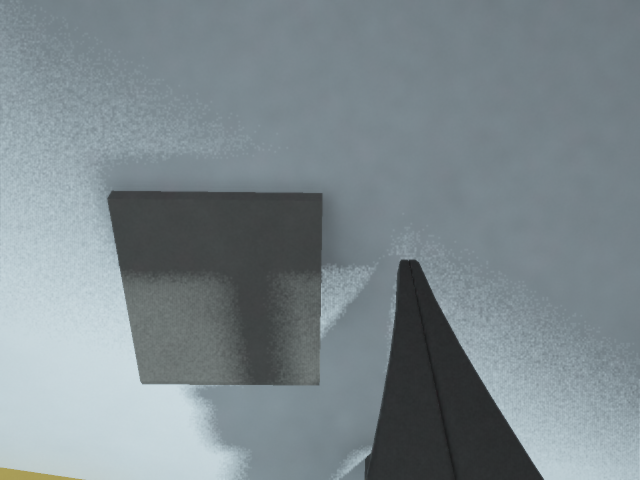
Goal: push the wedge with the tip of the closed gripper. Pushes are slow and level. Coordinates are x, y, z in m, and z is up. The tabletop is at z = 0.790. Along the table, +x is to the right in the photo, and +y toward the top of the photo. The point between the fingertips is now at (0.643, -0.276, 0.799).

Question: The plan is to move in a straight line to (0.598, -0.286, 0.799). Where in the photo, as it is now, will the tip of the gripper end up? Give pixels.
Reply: (231, 290)

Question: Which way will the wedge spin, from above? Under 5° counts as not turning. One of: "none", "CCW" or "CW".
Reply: CCW

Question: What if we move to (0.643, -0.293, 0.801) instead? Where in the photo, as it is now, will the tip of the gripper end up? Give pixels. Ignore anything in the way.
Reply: (398, 311)
